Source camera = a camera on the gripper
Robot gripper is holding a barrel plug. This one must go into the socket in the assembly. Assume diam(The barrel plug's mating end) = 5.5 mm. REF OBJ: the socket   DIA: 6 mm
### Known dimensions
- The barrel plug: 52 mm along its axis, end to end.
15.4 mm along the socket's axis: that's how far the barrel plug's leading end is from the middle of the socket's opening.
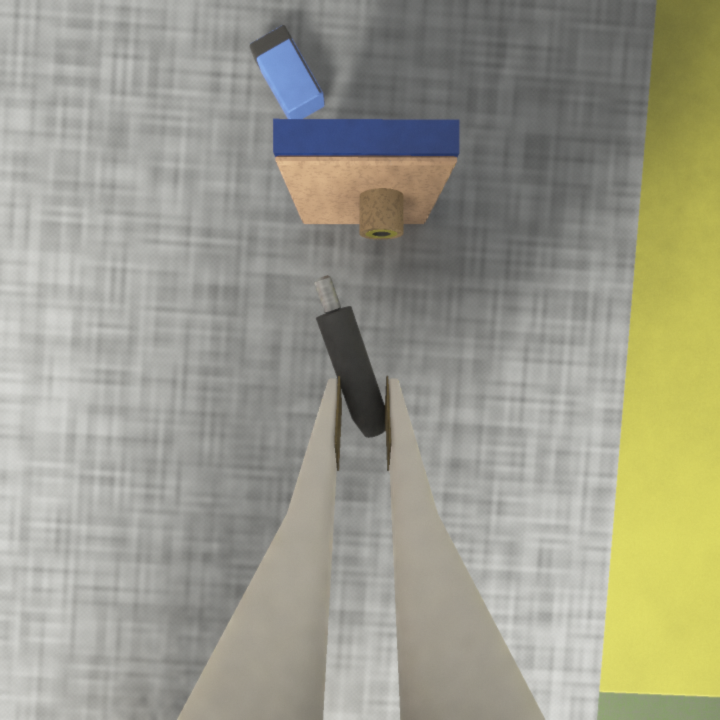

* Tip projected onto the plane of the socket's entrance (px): x=320, y=225
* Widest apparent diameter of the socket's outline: 19 px
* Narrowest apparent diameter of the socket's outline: 5 px

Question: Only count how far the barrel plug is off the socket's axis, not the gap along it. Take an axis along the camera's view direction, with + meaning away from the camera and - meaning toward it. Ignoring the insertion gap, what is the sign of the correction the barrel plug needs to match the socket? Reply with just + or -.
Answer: +

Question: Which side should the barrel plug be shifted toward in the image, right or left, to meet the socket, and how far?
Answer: Right, 18.7 mm

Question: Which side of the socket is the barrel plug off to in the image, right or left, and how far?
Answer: Left, 18.7 mm

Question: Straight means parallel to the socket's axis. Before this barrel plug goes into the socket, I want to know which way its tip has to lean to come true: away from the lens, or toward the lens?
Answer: Away from the lens
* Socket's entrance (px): x=381, y=233
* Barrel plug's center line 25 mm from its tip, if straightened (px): x=321, y=360
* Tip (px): x=321, y=277
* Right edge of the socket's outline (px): x=390, y=234

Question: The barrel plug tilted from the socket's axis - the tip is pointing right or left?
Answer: Left
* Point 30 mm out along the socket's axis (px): x=381, y=327
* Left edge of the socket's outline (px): x=372, y=233
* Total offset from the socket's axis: 21.0 mm
